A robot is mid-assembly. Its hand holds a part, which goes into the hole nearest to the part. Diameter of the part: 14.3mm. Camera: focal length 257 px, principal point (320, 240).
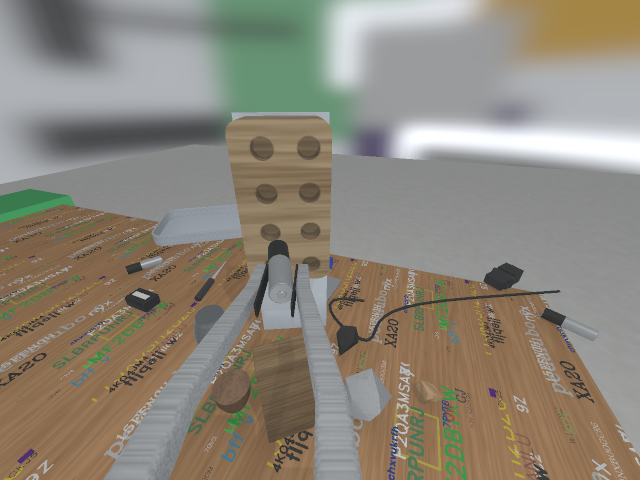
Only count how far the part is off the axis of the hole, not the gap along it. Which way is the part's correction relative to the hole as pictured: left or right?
Left
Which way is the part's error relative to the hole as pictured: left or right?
Right
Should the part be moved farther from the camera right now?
Yes
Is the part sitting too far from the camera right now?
No
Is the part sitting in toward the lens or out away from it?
in
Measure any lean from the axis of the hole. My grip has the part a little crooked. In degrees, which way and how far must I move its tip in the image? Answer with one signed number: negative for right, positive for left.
-6°
